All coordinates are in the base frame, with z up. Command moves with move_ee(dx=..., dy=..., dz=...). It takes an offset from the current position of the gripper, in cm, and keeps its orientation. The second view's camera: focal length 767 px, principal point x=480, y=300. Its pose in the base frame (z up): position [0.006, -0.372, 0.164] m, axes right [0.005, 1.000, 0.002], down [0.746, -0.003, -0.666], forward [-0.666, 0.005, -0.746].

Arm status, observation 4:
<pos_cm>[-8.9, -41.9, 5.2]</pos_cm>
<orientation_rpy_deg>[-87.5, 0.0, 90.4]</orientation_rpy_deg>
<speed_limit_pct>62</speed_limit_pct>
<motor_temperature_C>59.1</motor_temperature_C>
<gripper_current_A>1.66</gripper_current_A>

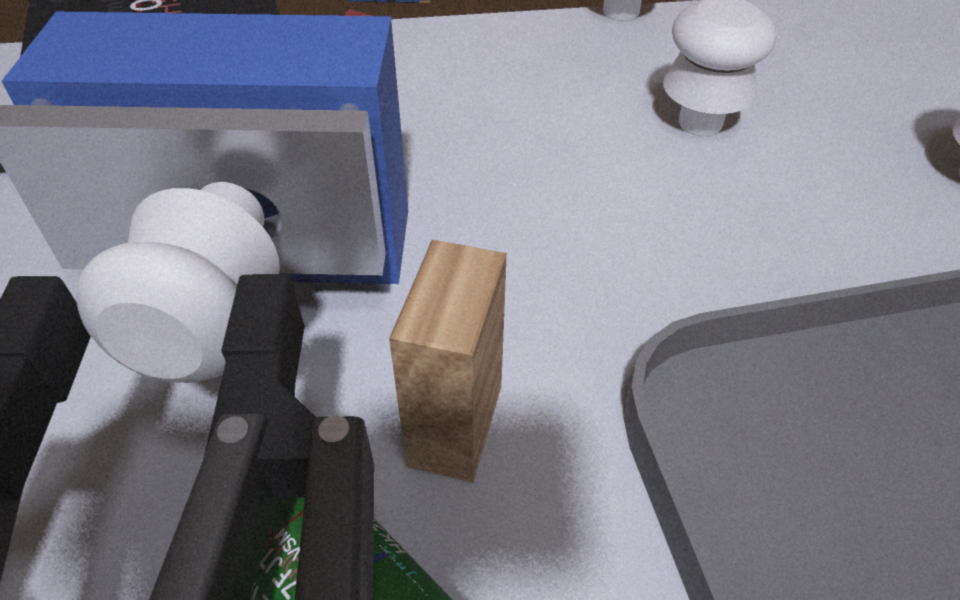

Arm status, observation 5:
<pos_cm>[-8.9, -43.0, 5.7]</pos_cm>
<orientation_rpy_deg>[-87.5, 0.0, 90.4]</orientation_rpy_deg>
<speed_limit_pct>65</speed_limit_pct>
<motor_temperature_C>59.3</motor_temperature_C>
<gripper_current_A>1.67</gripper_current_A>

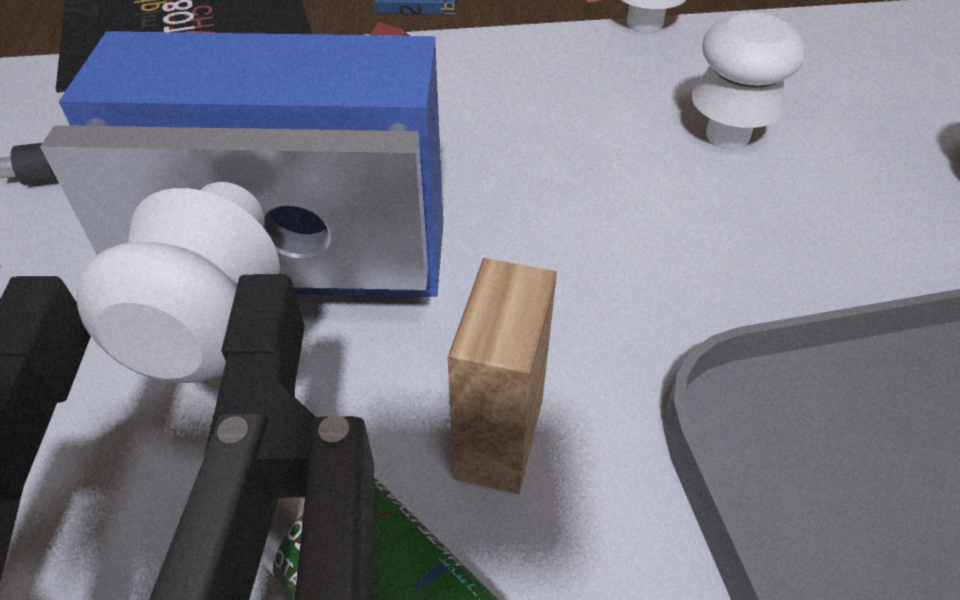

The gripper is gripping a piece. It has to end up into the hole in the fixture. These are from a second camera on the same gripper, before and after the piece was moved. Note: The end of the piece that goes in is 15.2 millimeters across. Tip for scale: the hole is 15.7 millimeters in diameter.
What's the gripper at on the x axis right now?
-8.9 cm
